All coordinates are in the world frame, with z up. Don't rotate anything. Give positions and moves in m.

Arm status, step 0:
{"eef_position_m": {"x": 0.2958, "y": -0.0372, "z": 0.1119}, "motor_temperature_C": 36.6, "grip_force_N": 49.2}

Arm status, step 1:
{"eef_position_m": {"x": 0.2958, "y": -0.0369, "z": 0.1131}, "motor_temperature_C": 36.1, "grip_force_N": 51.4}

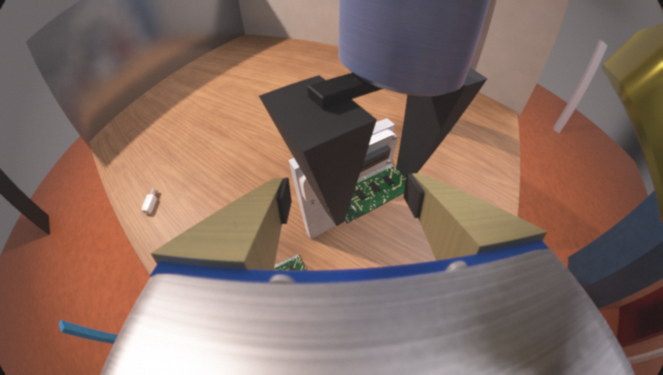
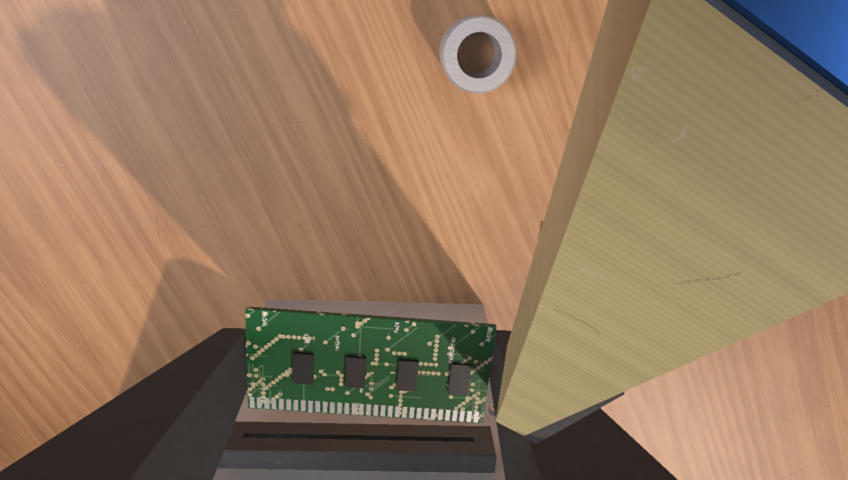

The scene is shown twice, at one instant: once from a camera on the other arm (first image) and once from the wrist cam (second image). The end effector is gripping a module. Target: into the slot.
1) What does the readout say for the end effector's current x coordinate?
0.2958
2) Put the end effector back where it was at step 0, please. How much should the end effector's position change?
{"x": 0.0000, "y": -0.0003, "z": -0.0012}
